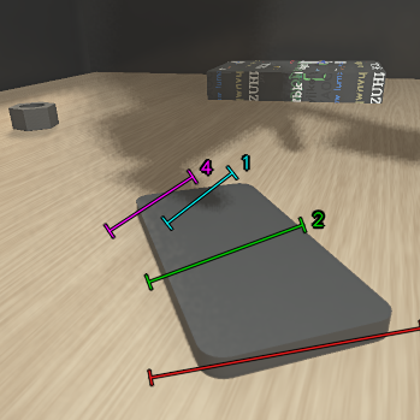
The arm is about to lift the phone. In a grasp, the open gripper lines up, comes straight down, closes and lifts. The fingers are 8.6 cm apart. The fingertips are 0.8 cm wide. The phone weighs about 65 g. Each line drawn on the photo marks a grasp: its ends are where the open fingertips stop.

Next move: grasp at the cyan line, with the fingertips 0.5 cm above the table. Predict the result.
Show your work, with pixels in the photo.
Open fingertips: (167, 223) and (232, 172)
Way in: a finger hits the phone at (160, 216).
Answer: A finger hits the phone on the way in.
